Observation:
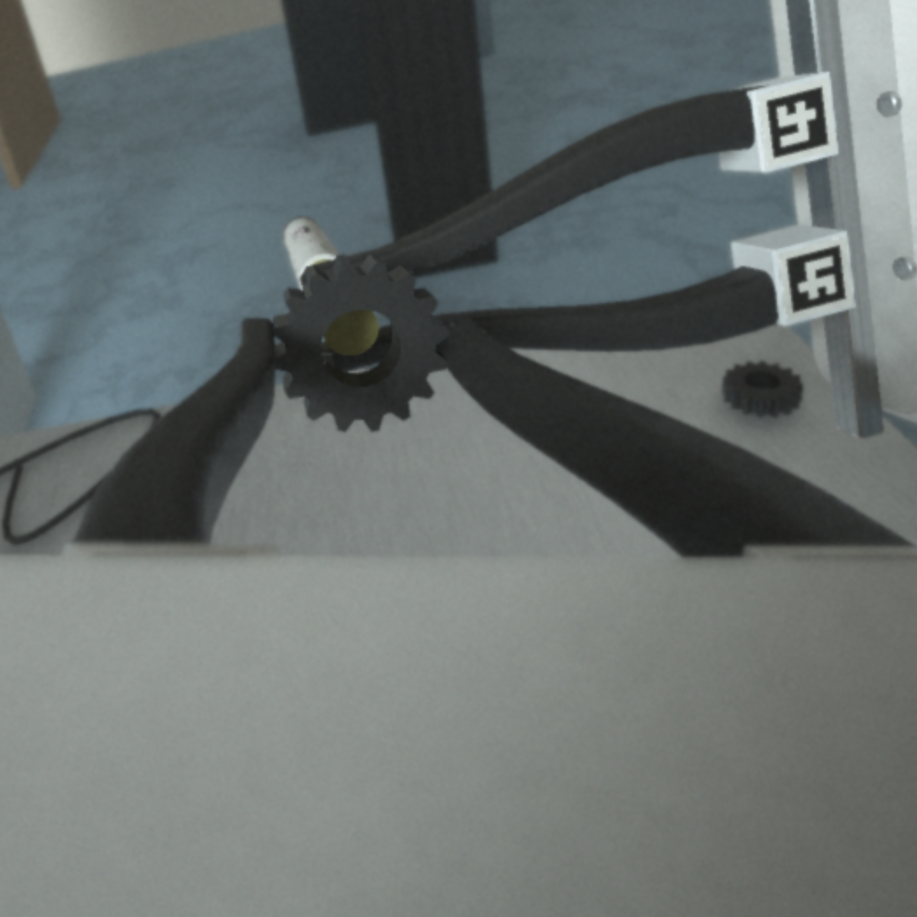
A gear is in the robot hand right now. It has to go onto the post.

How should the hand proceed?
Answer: It's lined up and straight, so push it straight on.
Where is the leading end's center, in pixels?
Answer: [354, 336]
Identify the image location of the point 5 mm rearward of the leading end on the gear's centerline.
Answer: [357, 342]
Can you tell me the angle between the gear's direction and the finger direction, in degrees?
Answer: 0
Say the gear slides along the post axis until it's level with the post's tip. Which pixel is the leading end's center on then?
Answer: [350, 328]
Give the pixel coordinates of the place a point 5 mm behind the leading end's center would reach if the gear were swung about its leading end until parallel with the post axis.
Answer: [357, 342]
